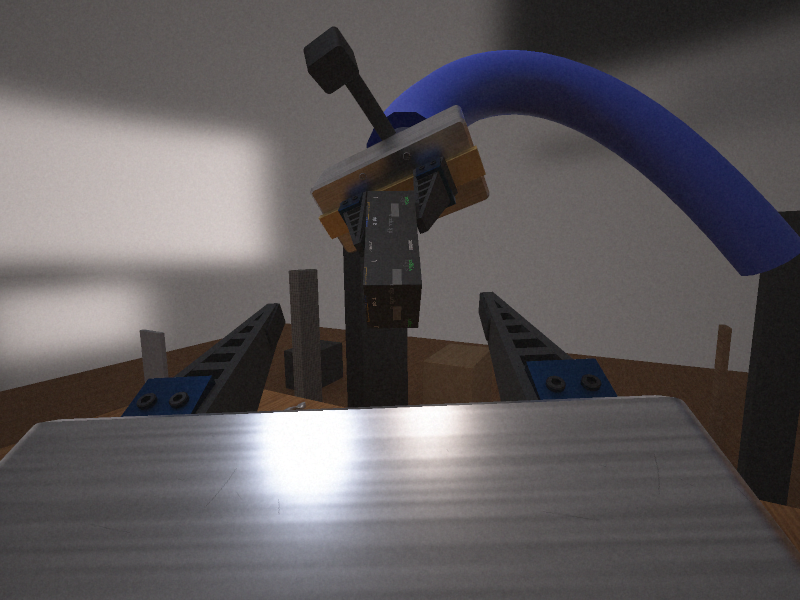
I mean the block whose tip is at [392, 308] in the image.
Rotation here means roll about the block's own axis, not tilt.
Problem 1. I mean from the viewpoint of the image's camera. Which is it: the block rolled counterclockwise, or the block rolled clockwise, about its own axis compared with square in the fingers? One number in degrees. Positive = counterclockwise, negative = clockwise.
-26.3
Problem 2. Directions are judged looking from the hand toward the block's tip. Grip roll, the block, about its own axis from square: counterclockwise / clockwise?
counterclockwise
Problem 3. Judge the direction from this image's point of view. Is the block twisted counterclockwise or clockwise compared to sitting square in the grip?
clockwise
